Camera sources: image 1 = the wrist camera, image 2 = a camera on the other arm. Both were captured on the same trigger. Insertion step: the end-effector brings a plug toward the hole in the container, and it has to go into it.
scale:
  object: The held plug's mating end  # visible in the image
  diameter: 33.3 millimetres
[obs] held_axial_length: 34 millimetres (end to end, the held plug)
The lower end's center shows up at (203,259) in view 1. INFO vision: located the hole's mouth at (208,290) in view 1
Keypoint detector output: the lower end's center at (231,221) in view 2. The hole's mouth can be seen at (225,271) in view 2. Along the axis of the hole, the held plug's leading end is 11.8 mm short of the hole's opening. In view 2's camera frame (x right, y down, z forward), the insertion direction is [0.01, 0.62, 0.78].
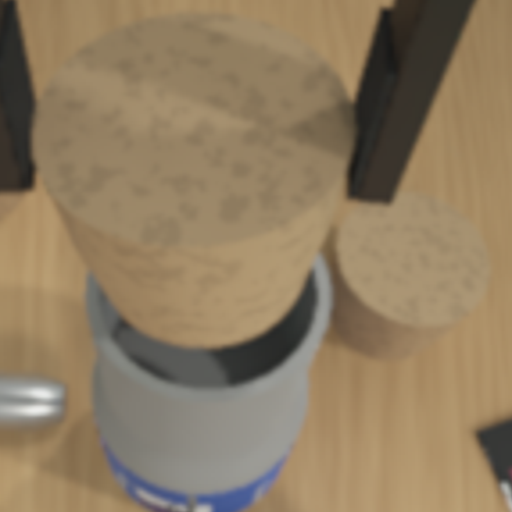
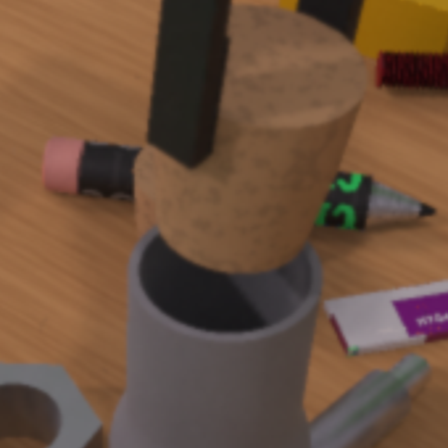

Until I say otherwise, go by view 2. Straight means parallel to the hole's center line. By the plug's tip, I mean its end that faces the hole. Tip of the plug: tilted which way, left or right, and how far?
4.9° to the left
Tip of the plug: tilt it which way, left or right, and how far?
4.9° to the right
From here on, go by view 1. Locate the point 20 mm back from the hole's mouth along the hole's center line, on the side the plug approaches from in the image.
(213,232)
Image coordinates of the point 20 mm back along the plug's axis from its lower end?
(197,185)
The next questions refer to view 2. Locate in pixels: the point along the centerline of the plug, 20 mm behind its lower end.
(249,133)
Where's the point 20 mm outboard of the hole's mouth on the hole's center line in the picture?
(232,190)
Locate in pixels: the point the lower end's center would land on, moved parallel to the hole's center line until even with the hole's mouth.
(227,267)
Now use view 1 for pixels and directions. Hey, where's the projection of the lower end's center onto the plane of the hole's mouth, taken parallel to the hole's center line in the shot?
(201,291)
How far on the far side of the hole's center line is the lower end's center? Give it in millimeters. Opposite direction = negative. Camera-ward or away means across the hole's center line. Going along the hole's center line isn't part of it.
0
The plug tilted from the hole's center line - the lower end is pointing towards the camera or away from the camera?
towards
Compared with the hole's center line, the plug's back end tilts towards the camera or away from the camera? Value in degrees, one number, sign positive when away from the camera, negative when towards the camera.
3.1
